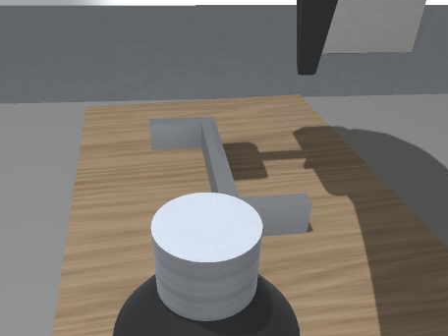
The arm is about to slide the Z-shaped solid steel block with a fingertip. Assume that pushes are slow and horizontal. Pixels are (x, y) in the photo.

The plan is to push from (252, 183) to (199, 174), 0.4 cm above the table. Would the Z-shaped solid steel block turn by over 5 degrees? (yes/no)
no

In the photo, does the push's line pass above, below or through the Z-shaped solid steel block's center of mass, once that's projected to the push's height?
Through it

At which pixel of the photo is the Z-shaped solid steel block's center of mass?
(217, 168)
